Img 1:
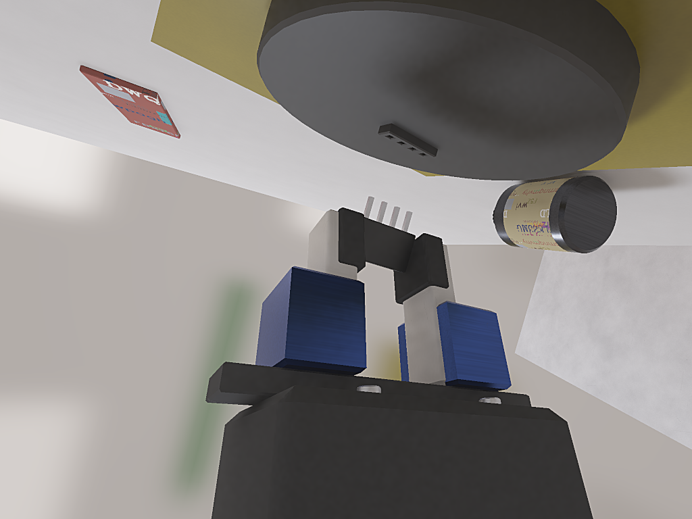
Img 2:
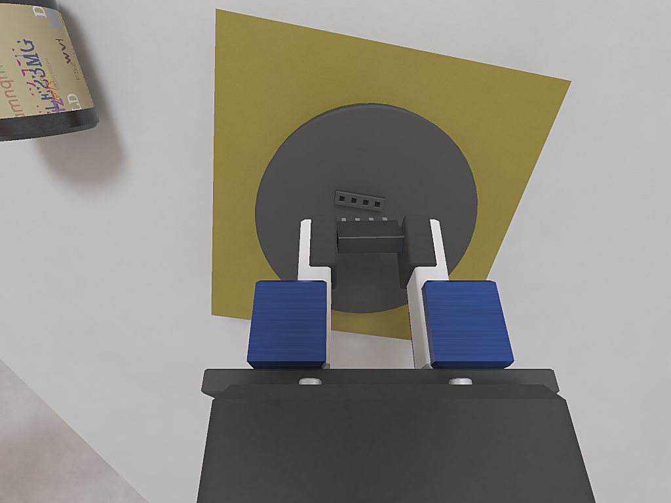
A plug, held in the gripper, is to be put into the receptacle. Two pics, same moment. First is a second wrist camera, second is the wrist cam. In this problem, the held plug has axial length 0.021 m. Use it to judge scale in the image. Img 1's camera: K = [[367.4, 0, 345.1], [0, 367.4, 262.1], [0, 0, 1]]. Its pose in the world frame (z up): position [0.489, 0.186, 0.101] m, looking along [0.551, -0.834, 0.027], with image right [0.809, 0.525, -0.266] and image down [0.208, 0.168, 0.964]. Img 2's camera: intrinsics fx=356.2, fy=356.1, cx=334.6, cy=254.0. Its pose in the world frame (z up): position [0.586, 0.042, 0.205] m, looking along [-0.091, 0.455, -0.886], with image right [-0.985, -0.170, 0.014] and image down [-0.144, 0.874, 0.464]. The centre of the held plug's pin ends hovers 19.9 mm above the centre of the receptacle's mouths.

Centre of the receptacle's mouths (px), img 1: (407, 146)
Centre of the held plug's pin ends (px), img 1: (391, 204)
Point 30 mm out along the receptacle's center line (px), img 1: (383, 234)
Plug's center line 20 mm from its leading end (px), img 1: (374, 262)
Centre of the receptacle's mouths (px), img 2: (359, 201)
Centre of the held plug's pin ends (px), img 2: (363, 219)
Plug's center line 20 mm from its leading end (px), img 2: (370, 244)
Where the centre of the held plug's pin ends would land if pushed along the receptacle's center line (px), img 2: (359, 202)
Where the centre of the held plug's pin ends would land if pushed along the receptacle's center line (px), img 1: (407, 146)
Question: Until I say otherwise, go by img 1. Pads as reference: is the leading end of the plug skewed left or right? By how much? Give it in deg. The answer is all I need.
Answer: Right, 2 degrees
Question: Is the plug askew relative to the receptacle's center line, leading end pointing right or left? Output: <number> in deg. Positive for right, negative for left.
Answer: 0
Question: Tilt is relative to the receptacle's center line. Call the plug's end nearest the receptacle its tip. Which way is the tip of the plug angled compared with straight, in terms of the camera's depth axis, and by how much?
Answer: Away from the camera, 2°
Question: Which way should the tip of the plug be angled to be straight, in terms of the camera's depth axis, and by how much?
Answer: Toward the camera, 2°
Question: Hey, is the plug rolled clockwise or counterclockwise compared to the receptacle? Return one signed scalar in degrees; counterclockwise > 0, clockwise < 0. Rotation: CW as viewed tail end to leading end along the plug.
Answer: 10
